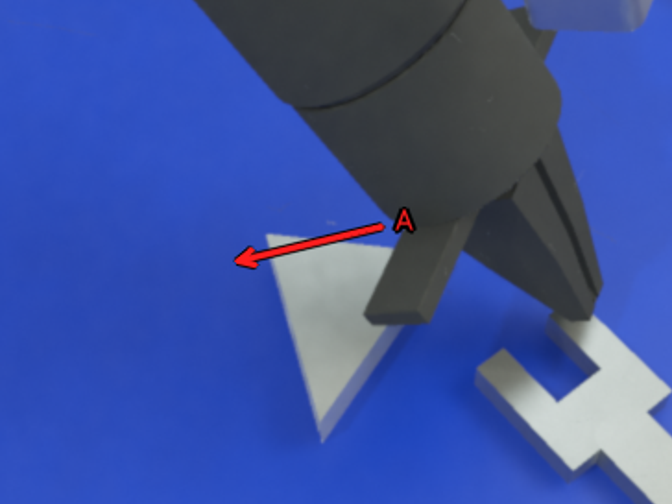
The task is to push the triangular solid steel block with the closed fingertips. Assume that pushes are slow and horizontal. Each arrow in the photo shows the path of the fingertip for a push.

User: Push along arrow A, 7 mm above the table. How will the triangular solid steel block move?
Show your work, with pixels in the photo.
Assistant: The push goes from (381, 226) to (238, 261).
In the photo, it goes mostly left.
The center of mass is at (342, 312).
The push's line passes above the center of mass.
Pushing left, above the center of mass, turns it counterclockwise.
Answer: It slides, and turns counterclockwise by about 15° (seen from above).
